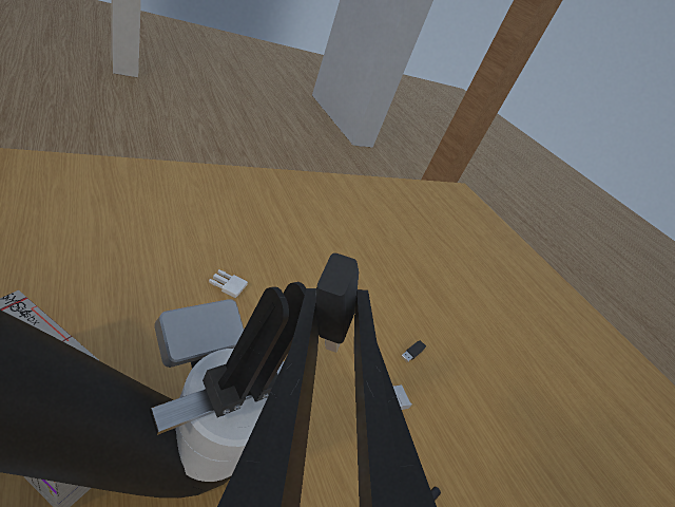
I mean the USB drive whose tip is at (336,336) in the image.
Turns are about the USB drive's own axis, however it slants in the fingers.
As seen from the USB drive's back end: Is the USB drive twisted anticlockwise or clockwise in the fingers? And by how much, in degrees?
19° clockwise
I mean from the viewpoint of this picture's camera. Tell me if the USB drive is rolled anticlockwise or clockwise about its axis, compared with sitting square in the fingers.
Clockwise
